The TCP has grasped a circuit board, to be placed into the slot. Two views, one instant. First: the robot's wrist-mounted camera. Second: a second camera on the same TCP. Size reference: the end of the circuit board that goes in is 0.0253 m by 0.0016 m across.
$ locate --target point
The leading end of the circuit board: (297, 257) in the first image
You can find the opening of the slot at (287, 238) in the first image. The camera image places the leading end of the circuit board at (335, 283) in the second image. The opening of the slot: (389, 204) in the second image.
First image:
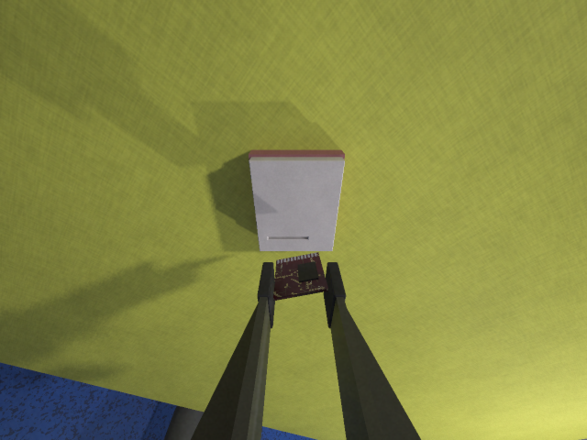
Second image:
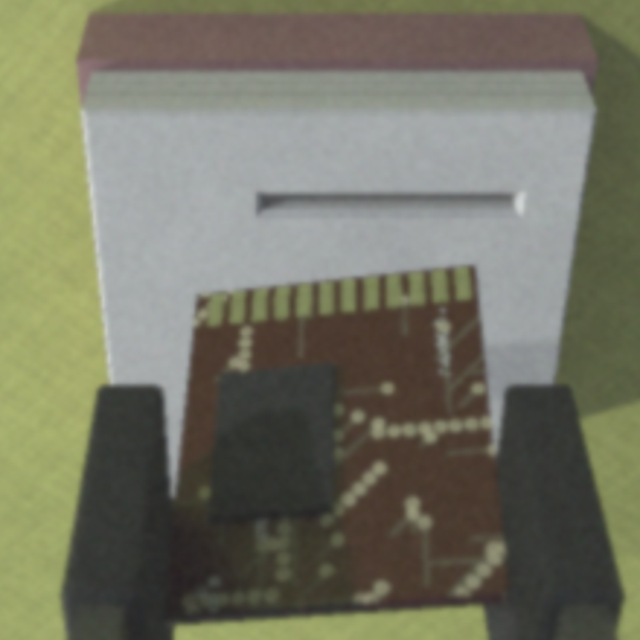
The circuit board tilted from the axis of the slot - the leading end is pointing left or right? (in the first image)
left
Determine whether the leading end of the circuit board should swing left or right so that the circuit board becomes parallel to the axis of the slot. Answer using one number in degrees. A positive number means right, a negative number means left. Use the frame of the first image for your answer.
1.7
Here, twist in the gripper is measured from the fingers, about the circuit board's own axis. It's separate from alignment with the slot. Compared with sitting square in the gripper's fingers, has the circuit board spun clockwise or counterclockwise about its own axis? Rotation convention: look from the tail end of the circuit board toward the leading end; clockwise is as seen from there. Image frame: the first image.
counterclockwise
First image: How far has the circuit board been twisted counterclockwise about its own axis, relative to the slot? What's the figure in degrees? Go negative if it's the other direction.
11.3
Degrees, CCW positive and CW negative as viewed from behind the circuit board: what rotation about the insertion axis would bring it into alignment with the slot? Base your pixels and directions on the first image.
-11.3°
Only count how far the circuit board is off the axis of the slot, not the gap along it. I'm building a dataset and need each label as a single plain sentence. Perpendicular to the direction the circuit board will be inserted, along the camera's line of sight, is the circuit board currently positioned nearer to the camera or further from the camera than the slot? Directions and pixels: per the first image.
It is positioned further from the camera.
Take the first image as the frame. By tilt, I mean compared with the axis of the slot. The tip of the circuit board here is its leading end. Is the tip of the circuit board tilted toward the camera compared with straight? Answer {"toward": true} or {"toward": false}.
{"toward": false}
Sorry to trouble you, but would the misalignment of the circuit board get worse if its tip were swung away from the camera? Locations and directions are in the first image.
Yes
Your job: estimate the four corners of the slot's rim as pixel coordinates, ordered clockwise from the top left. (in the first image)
(268, 237), (307, 237), (307, 239), (268, 239)
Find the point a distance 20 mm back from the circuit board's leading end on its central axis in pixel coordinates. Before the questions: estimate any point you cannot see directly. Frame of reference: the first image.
(299, 279)
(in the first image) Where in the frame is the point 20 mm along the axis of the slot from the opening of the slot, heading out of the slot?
(287, 260)
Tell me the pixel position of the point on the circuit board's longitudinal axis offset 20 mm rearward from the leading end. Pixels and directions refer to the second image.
(333, 480)
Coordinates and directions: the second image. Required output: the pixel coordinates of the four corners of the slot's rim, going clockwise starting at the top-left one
(261, 196), (518, 196), (516, 212), (262, 212)
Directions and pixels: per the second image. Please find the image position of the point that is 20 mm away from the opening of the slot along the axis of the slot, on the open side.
(404, 342)
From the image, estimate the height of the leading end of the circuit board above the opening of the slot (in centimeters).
1.48
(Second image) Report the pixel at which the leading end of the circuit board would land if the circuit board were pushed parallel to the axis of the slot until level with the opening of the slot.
(330, 186)
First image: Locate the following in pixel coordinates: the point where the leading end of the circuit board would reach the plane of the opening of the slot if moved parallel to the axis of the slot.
(297, 241)
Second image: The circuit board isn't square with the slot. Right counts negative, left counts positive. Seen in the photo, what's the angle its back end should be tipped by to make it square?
-2.7°
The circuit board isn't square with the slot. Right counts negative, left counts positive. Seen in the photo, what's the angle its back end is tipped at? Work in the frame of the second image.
2.7°
